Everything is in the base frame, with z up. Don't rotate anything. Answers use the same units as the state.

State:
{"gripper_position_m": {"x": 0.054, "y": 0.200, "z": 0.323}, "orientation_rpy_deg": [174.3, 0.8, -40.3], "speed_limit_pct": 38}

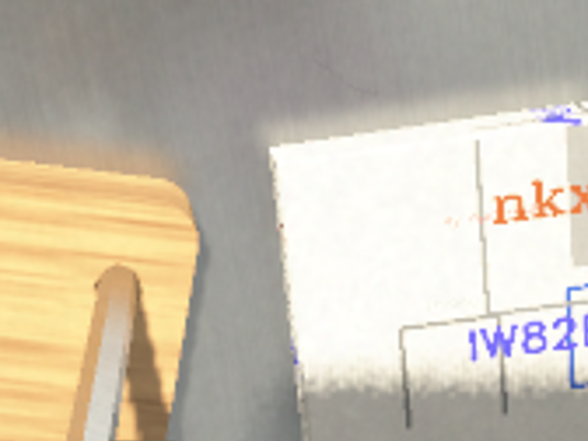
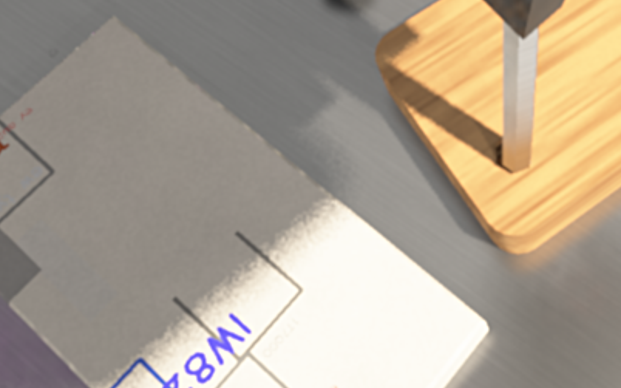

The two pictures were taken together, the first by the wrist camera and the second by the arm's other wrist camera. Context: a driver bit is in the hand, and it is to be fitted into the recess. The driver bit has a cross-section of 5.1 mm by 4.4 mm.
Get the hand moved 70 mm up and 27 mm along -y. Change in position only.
{"x": 0.000, "y": -0.027, "z": 0.070}
